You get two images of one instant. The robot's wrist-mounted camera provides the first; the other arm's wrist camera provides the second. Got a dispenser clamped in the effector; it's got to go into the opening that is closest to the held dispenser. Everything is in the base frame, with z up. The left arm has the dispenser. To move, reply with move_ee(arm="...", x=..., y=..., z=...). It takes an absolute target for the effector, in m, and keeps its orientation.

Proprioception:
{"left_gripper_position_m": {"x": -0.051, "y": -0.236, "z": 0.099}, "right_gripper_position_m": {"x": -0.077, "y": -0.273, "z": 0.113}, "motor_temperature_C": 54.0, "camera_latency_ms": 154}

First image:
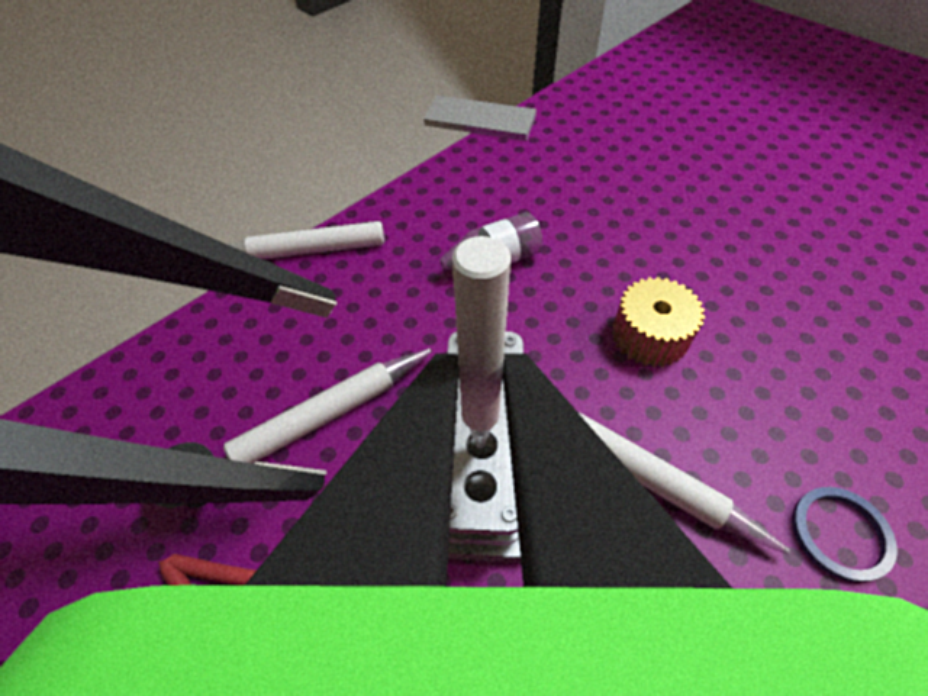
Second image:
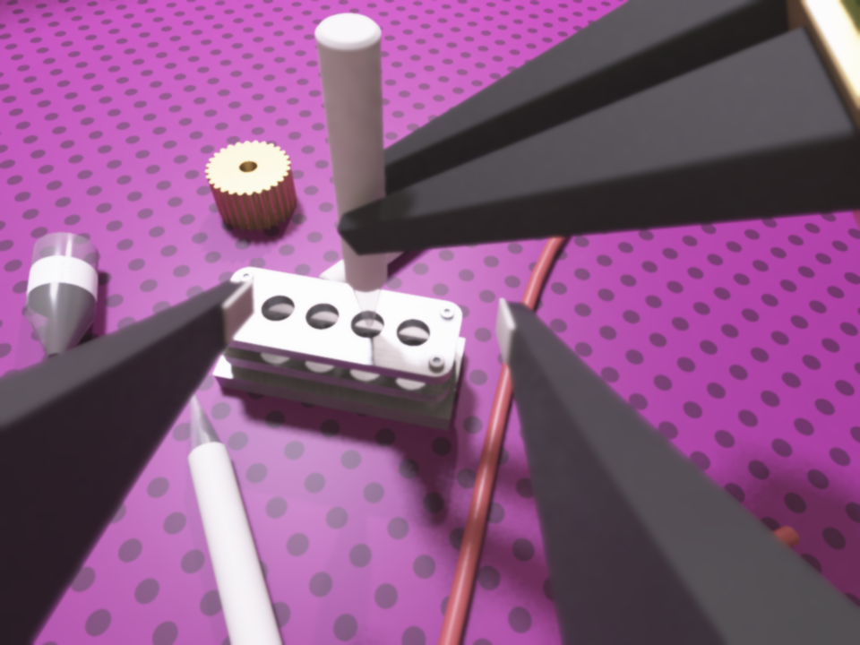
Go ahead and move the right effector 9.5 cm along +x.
move_ee(arm="right", x=0.018, y=-0.273, z=0.113)

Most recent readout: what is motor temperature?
54.0 C

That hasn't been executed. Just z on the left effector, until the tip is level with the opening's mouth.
move_ee(arm="left", x=-0.051, y=-0.236, z=0.098)
